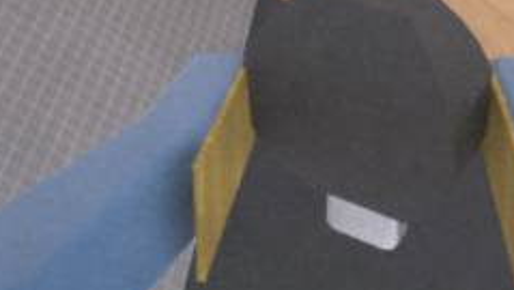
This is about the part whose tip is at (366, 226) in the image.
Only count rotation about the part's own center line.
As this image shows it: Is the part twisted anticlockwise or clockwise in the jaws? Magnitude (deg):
Clockwise, 27°

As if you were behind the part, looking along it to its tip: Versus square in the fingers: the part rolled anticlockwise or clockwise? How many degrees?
Clockwise, 27°
